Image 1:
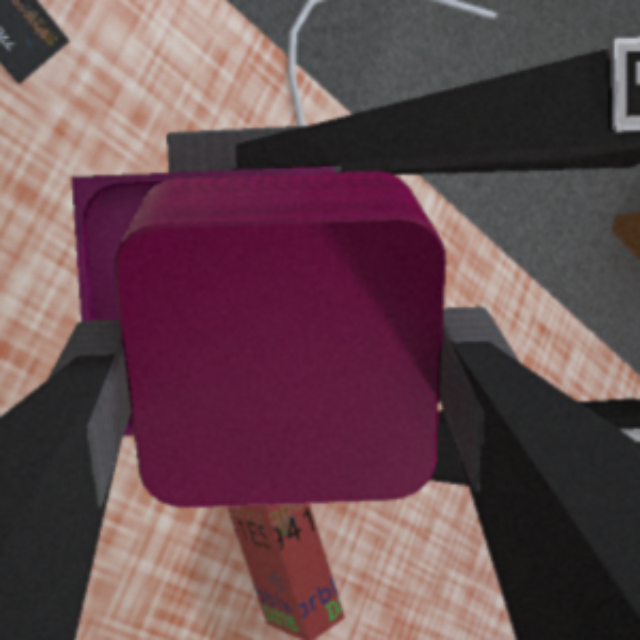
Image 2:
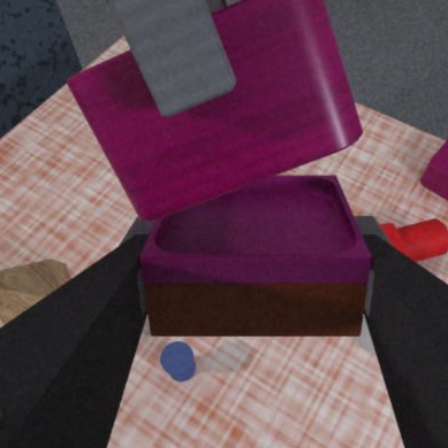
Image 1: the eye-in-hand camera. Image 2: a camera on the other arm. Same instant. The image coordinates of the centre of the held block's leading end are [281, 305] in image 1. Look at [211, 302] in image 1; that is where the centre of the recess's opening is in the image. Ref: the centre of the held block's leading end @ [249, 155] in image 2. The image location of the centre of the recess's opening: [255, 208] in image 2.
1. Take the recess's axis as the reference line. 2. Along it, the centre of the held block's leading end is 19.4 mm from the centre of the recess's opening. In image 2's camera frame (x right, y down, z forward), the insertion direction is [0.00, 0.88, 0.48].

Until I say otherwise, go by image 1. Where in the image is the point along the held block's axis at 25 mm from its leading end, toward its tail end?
[283, 364]

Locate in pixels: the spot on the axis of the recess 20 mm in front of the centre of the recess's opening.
[209, 301]

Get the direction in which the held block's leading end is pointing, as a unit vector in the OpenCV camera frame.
[-0.02, -0.44, 0.90]

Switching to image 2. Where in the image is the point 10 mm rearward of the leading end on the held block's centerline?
[232, 113]

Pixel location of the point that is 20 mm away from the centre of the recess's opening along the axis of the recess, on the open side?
[255, 136]

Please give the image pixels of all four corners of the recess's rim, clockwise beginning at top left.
[179, 176], [332, 176], [363, 253], [147, 253]

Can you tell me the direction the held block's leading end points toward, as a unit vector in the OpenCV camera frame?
[0.37, 0.85, 0.39]

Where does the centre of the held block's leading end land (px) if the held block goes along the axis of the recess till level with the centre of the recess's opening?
[250, 230]

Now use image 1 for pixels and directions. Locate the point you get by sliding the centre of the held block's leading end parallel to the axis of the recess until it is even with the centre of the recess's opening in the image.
[275, 306]

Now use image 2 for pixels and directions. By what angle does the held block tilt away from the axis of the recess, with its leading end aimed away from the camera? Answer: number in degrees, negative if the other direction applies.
-4.2

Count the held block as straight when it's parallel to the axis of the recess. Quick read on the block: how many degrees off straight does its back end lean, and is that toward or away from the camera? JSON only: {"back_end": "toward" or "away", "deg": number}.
{"back_end": "away", "deg": 4.2}

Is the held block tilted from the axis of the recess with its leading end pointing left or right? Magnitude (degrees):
Right, 21.5°

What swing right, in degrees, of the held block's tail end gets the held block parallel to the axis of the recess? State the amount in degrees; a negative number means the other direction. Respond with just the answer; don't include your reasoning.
21.5

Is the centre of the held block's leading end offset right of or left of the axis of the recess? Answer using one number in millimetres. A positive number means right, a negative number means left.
-1

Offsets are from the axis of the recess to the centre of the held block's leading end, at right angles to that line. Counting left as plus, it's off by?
1 mm

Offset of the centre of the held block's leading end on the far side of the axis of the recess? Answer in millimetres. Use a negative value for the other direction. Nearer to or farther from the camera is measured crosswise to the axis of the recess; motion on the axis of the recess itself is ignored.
-13

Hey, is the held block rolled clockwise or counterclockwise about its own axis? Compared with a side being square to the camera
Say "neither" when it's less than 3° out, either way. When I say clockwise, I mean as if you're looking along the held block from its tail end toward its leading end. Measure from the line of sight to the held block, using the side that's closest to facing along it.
Clockwise
